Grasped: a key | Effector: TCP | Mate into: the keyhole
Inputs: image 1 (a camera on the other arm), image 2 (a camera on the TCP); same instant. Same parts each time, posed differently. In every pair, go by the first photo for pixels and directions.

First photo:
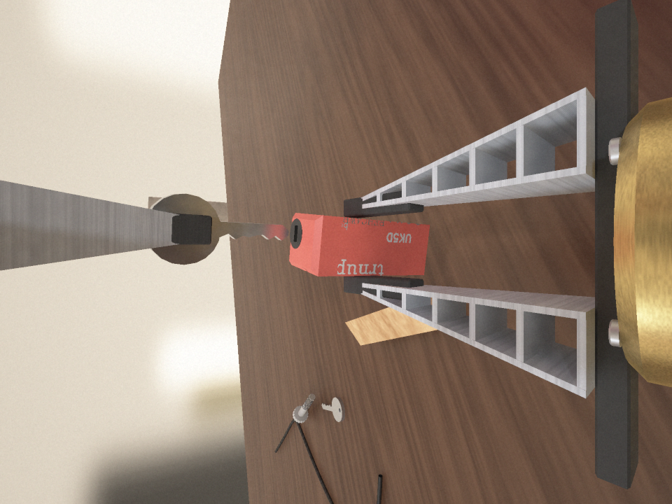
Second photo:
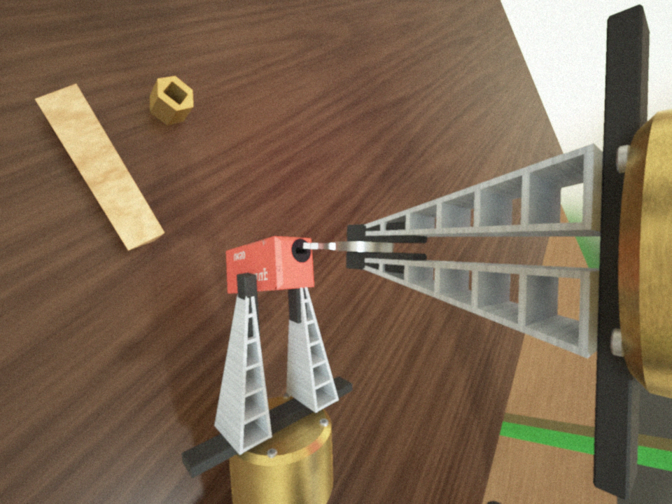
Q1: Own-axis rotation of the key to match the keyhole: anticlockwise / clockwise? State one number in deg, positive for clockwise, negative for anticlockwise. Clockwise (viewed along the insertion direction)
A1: 0
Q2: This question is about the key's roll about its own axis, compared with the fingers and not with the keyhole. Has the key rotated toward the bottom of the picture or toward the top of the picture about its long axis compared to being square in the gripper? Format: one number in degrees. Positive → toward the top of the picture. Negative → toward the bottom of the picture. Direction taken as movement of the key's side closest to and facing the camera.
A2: 0
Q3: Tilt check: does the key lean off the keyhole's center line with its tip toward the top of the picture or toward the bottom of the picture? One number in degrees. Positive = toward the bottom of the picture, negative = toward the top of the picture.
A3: -1
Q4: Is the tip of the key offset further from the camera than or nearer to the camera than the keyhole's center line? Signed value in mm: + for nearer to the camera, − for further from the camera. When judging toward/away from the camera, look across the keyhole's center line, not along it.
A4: -2.0
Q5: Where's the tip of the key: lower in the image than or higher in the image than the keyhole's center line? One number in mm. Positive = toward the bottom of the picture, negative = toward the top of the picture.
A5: -0.1
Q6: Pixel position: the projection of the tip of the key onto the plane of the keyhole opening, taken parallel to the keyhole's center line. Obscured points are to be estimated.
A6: (293, 233)

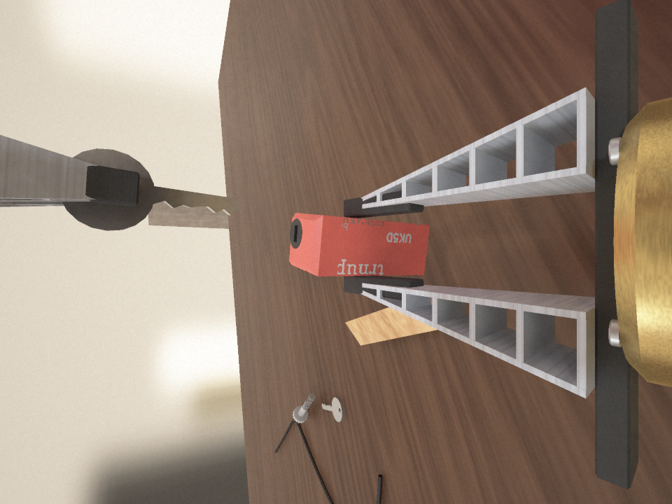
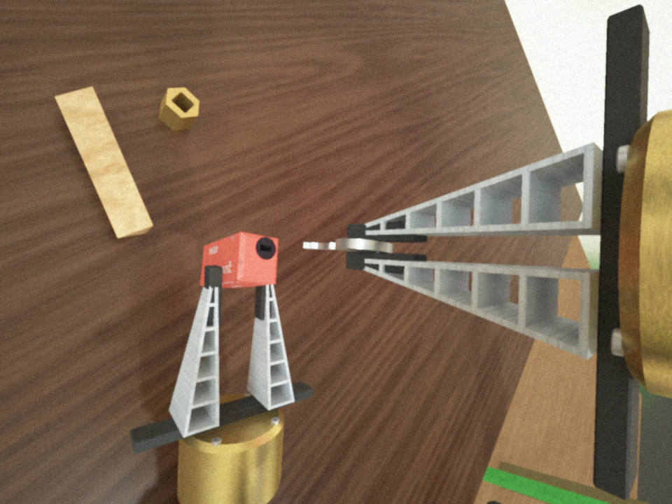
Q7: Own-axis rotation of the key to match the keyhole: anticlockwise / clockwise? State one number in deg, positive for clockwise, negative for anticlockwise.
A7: +2
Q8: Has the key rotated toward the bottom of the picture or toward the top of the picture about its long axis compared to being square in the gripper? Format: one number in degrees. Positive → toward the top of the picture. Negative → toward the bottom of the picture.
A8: -5
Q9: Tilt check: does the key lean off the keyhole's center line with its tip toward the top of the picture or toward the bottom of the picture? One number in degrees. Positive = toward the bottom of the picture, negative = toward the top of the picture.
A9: +2
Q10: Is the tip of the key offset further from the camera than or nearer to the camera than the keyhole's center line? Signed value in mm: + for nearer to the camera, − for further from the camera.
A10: +0.9
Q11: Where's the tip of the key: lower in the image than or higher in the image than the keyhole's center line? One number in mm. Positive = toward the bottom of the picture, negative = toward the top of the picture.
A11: -8.3
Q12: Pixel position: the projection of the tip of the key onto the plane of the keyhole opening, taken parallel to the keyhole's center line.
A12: (298, 213)

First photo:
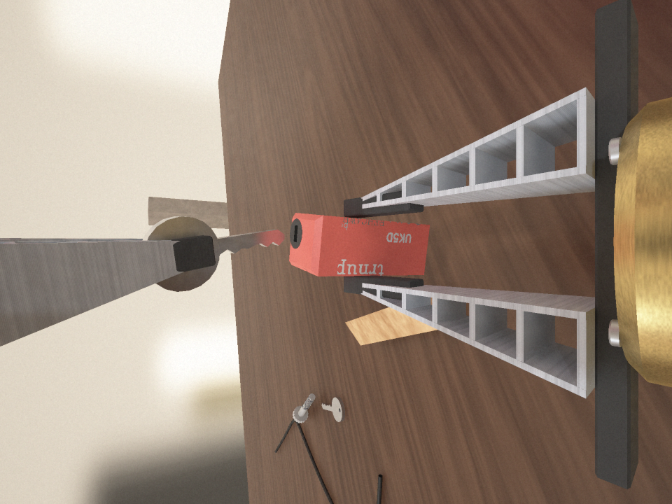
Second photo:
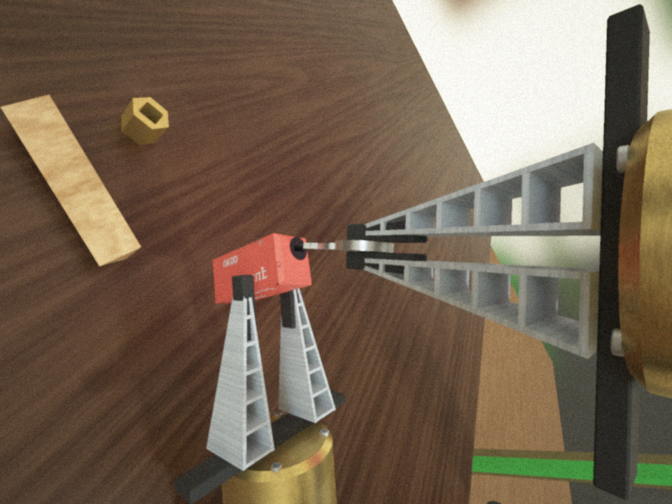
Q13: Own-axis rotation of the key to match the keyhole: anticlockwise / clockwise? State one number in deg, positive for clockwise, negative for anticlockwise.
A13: 0
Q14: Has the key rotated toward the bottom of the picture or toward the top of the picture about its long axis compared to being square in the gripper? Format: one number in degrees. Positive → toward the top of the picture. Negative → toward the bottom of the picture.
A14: -3
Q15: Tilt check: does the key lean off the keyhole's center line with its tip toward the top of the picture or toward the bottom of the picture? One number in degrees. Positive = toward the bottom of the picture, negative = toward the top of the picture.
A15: -10
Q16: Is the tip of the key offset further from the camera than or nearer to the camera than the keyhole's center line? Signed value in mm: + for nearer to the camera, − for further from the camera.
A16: +0.2
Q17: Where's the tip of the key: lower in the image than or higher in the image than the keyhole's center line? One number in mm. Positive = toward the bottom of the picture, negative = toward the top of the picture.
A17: +1.4
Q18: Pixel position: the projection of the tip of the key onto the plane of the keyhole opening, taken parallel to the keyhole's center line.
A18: (295, 237)

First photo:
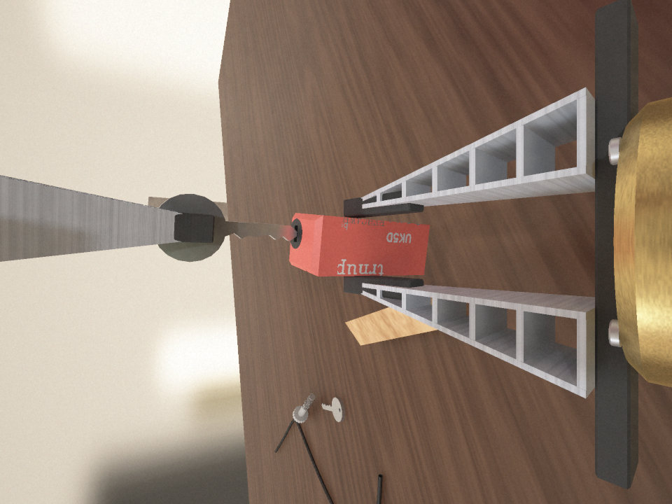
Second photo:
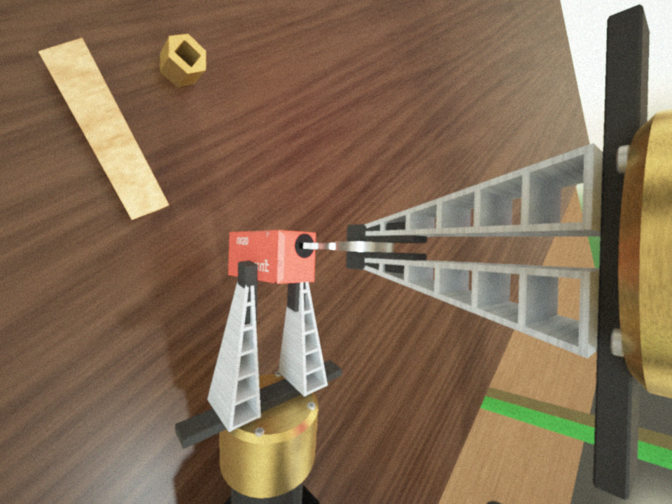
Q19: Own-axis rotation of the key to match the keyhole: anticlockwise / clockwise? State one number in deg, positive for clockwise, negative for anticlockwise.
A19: 0
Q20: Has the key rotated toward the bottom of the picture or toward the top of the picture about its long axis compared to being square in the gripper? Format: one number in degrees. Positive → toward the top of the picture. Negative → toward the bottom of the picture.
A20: 0
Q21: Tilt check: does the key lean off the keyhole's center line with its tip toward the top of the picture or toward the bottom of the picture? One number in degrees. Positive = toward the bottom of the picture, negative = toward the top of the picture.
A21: 0
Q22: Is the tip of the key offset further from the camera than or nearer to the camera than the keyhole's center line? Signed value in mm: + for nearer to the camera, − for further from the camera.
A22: 0.0
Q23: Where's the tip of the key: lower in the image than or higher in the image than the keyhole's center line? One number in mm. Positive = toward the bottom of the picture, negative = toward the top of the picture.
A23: 0.0
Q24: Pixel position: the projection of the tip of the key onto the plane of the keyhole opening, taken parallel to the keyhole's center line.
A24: (295, 233)
